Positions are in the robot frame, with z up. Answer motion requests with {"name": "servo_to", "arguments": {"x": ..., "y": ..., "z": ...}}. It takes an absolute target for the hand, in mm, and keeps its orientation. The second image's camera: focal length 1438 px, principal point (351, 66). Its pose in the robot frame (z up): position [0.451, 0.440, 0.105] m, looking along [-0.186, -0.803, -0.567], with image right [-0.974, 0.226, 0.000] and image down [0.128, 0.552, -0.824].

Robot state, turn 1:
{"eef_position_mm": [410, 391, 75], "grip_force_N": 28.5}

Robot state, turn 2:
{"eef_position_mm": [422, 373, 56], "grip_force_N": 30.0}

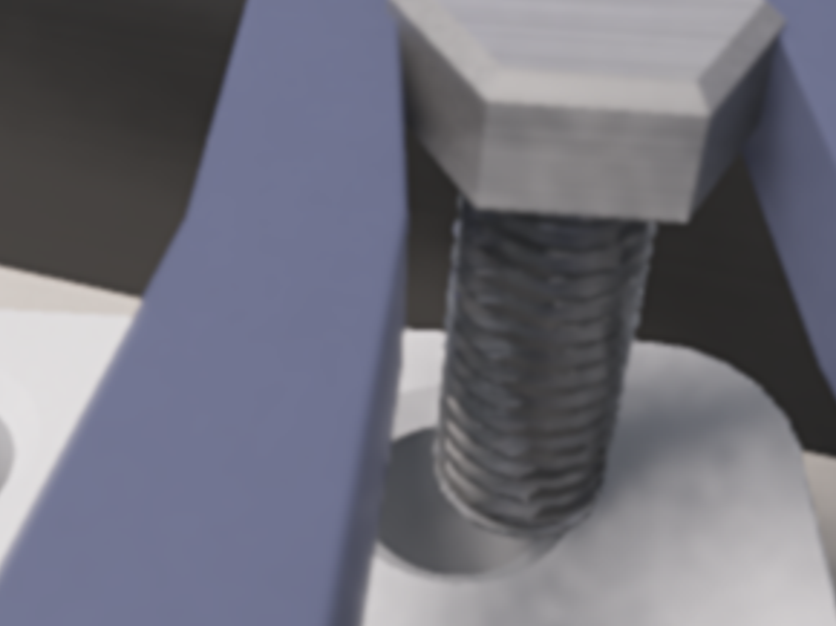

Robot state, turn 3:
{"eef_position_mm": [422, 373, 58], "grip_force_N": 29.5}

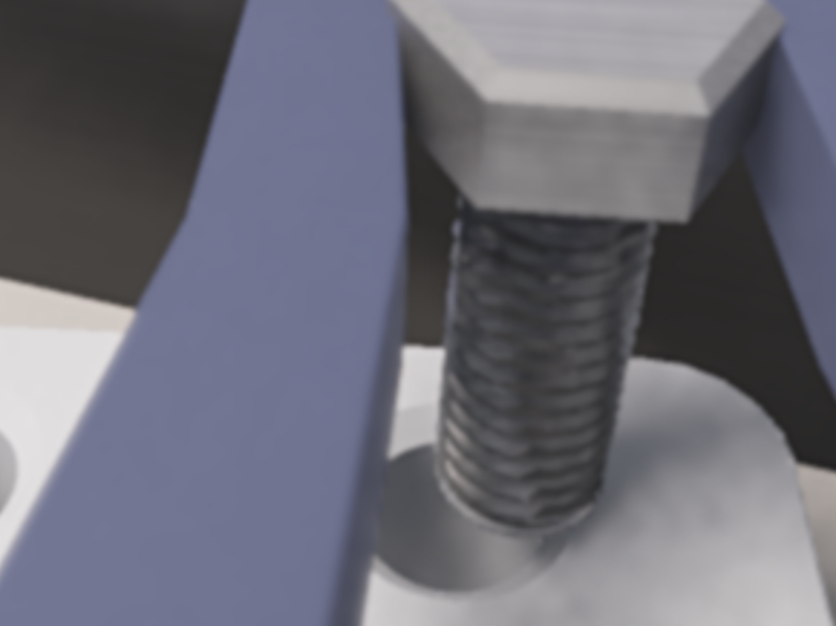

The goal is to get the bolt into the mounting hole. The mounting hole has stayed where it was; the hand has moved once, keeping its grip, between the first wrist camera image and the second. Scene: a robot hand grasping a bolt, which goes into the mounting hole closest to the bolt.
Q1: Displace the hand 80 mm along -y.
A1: {"name": "servo_to", "arguments": {"x": 422, "y": 293, "z": 58}}
